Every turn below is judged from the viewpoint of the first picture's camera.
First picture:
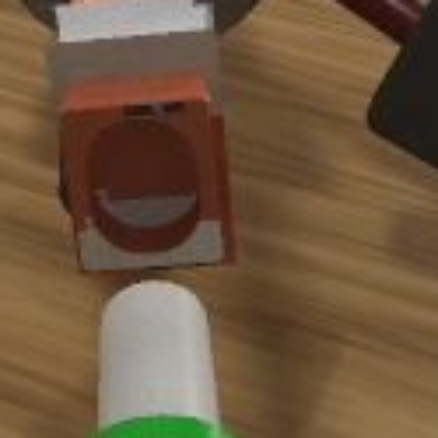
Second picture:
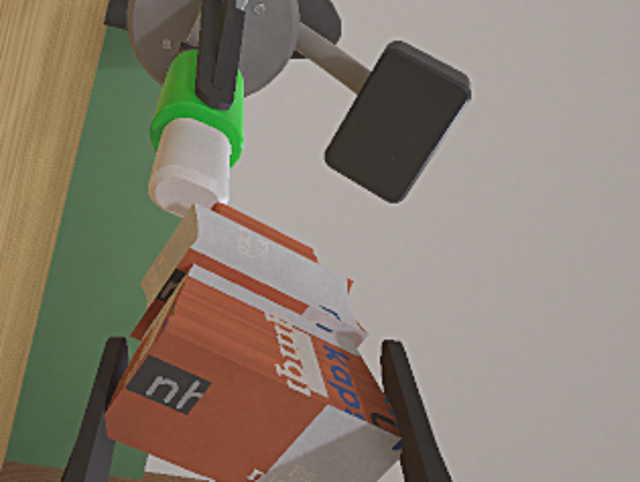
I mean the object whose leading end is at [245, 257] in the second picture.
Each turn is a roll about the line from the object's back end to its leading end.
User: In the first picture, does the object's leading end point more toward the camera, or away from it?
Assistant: toward

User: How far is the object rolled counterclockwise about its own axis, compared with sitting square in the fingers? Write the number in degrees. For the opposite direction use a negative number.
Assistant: +32

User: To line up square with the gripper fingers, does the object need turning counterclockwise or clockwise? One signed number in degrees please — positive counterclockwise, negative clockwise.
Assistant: -32
